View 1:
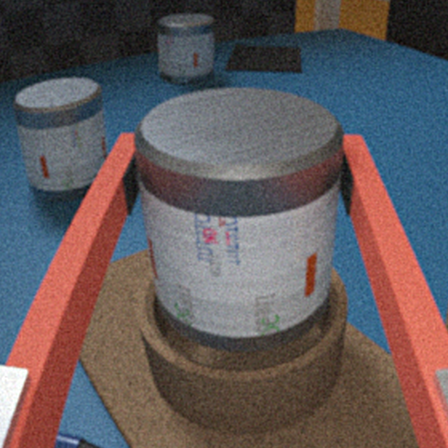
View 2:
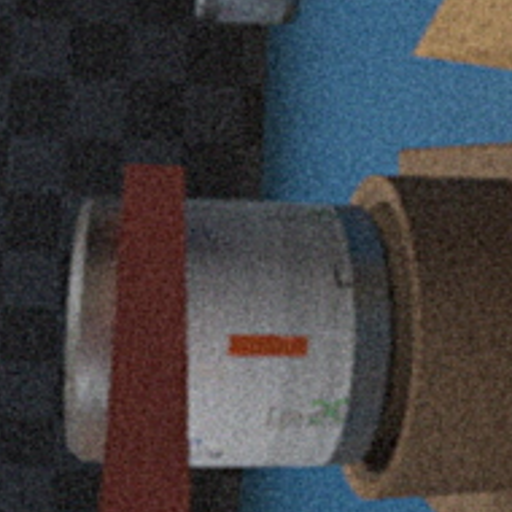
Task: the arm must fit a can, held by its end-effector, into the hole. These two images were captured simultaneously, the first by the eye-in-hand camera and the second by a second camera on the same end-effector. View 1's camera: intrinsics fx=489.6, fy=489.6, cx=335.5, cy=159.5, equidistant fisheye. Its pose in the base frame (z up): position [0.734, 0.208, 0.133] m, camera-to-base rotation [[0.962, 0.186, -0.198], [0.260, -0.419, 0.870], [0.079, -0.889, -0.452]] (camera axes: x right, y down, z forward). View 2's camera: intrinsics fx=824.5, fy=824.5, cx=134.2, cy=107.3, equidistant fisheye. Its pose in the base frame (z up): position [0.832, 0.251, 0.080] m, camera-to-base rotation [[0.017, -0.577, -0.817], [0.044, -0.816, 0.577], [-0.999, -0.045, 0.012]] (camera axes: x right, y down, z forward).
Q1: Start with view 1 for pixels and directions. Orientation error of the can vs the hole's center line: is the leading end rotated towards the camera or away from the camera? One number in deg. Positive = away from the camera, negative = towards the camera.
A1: 0
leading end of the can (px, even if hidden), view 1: (243, 292)
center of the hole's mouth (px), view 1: (241, 295)
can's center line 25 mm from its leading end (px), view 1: (240, 220)
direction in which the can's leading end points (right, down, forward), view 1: [-0.08, 0.89, 0.45]
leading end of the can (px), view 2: (360, 334)
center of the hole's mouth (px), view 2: (365, 337)
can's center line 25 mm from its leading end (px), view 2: (228, 333)
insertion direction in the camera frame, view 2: [1.00, 0.05, -0.01]
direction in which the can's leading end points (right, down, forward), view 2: [1.00, 0.05, -0.01]
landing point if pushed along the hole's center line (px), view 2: (366, 334)
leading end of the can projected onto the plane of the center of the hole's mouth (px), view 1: (243, 295)

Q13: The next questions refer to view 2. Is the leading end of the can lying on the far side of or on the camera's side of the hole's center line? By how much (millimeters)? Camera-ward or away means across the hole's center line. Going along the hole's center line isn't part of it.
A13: 0.5 mm to the camera's side

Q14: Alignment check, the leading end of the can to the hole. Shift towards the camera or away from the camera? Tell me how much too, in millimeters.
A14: 0.5 mm away
